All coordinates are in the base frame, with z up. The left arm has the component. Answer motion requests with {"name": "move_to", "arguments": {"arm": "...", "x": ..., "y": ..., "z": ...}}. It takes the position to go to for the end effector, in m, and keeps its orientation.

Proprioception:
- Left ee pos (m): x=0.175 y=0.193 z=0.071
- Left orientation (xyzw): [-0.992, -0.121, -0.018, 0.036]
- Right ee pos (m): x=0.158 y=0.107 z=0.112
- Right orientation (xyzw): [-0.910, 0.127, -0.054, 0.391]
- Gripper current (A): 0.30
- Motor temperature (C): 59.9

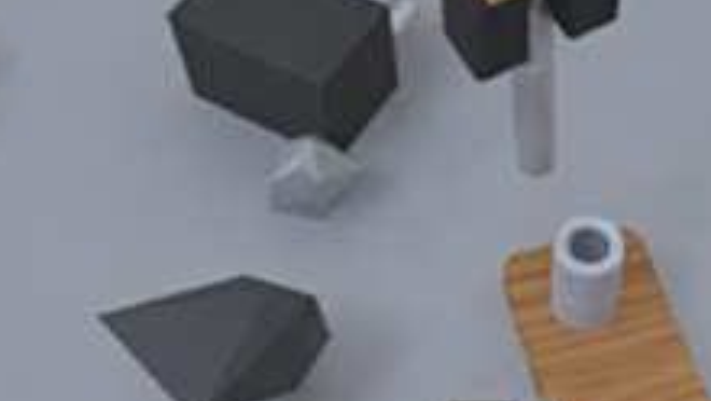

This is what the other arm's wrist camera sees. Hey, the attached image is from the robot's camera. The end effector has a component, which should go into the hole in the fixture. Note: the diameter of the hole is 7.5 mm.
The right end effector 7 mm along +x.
{"name": "move_to", "arguments": {"arm": "right", "x": 0.165, "y": 0.107, "z": 0.112}}
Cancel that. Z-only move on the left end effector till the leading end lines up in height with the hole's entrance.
{"name": "move_to", "arguments": {"arm": "left", "x": 0.175, "y": 0.193, "z": 0.060}}
